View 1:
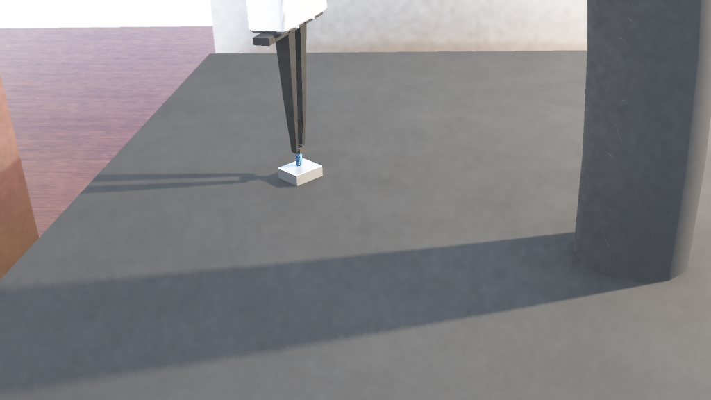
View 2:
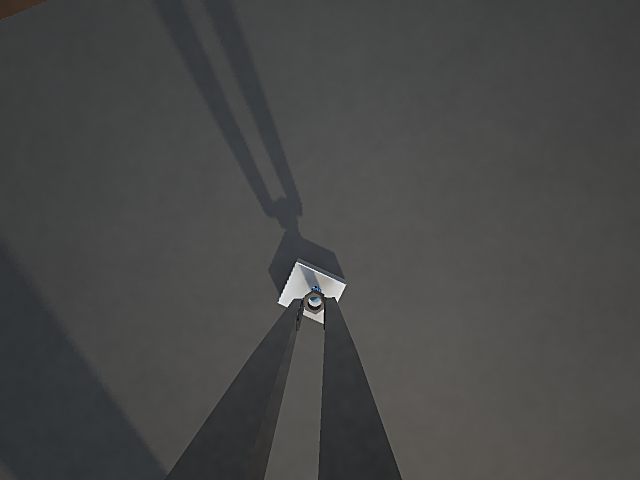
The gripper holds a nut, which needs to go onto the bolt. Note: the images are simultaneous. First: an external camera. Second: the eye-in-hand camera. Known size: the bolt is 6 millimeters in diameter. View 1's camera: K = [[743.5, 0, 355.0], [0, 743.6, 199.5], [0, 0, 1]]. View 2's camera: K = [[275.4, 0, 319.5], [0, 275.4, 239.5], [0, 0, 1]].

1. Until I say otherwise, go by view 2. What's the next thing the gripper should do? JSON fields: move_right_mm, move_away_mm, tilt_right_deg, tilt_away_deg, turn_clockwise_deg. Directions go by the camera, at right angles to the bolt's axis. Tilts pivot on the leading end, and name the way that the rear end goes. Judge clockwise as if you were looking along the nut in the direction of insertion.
{"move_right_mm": -0.1, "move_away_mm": -0.3, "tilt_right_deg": 0, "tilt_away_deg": 0, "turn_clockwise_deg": 0}
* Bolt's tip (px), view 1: (298, 154)
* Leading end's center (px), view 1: (298, 151)
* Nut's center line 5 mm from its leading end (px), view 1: (298, 146)
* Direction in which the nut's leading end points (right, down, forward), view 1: [0.03, 0.90, 0.43]
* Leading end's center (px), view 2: (315, 299)
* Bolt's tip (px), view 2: (315, 297)
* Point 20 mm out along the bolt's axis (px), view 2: (312, 313)
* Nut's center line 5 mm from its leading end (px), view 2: (314, 303)
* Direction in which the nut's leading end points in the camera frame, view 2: [0.04, -0.14, 0.99]
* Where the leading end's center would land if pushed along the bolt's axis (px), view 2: (315, 298)
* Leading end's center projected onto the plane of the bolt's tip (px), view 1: (299, 154)
